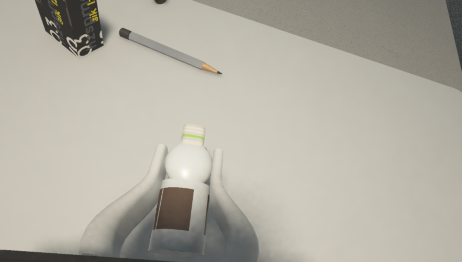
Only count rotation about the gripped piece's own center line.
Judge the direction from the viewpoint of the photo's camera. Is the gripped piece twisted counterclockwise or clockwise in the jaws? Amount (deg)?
9.5° clockwise
